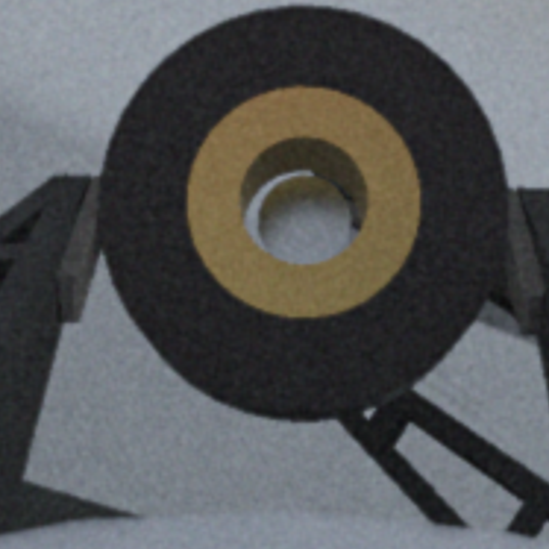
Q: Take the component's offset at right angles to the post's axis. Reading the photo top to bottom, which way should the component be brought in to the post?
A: Toward the top
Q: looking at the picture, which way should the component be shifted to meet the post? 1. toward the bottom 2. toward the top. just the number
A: 2
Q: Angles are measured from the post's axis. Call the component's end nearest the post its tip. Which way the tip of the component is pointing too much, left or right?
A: It points too much to the left.
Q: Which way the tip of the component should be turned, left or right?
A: It should be turned to the right.
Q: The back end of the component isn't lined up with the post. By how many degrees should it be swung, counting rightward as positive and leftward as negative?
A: -2°
